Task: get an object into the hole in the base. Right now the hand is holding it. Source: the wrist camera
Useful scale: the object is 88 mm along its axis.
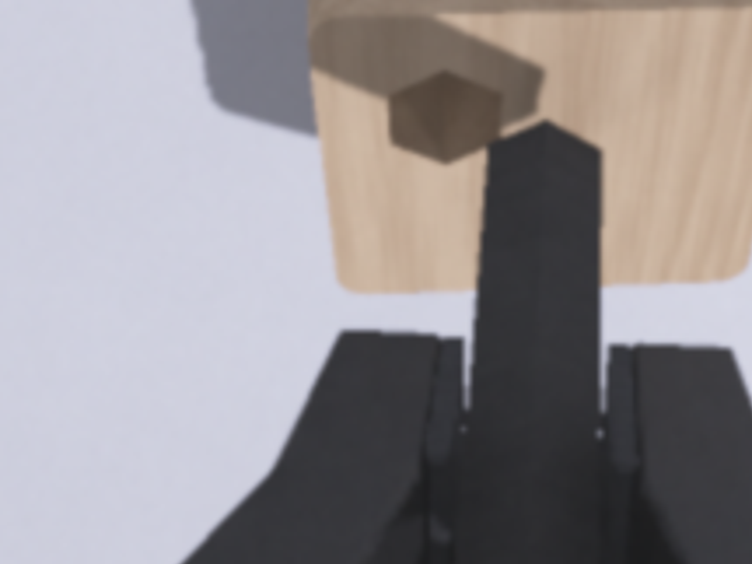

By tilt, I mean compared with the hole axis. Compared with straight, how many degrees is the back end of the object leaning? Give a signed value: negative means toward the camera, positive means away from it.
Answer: -9°
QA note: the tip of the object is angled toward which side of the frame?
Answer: Right
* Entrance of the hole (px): [445, 119]
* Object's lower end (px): [543, 173]
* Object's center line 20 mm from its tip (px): [537, 318]
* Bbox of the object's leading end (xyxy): [486, 121, 602, 222]
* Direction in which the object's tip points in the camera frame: [0.02, -0.79, 0.61]
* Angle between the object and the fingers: 18 degrees
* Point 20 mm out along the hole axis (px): [455, 279]
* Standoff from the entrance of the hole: 8.1 mm
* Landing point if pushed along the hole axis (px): [537, 111]
